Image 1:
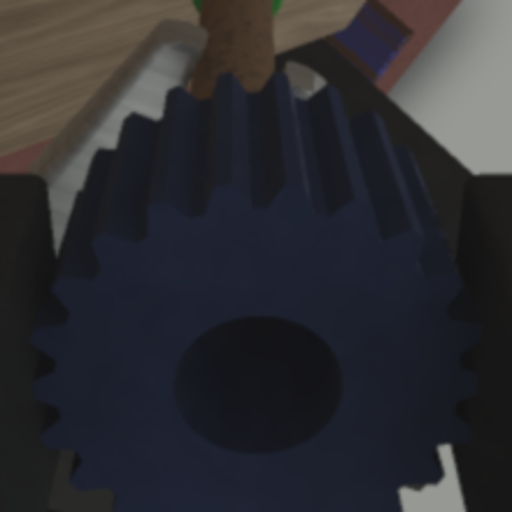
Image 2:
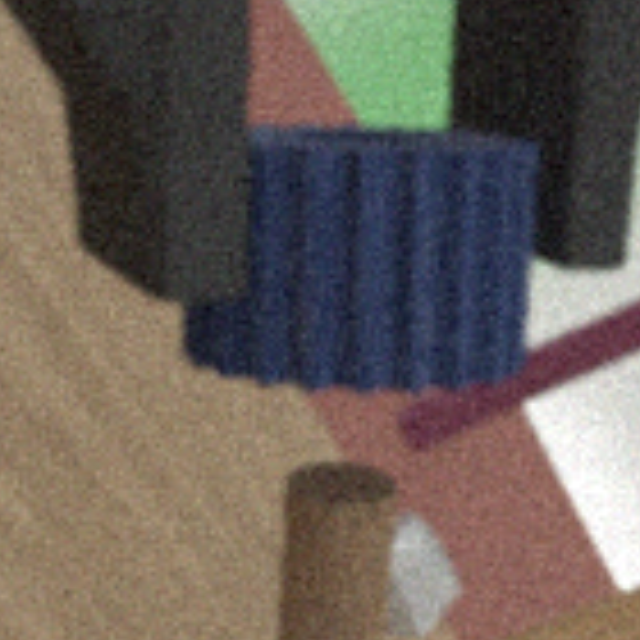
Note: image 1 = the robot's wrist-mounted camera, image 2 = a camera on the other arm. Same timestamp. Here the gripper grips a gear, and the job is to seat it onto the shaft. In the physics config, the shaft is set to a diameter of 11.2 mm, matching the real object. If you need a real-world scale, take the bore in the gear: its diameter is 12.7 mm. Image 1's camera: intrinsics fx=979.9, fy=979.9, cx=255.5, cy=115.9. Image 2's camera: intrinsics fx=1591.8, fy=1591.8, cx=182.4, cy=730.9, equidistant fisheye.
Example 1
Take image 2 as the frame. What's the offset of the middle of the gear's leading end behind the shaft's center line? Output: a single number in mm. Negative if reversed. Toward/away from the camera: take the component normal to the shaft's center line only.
+4.8
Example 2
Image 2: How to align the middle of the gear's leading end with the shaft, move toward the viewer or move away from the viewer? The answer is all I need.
Toward
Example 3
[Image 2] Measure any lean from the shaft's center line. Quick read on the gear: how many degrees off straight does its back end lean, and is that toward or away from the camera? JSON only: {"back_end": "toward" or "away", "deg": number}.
{"back_end": "away", "deg": 6.3}
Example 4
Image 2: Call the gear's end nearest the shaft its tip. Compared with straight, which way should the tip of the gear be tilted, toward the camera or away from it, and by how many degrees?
Away from the camera, 6.3°
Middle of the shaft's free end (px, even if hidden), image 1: (228, 204)
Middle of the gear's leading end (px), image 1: (252, 239)
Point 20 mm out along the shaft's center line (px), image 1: (222, 329)
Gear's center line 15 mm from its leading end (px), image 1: (256, 332)
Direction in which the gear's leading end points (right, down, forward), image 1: [-0.02, -0.39, 0.92]
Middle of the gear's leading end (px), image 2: (353, 355)
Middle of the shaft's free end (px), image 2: (341, 482)
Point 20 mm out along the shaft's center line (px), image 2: (352, 290)
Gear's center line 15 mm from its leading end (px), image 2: (356, 206)
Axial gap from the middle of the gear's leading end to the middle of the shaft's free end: 11.9 mm
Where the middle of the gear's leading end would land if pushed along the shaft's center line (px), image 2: (346, 464)
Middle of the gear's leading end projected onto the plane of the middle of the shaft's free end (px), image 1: (252, 172)
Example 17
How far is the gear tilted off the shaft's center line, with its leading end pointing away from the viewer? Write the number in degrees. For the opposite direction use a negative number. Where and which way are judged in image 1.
+6.5
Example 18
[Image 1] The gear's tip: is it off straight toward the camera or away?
Away, by 6.5°.
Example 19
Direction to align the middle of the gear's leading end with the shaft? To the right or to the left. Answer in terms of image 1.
Left
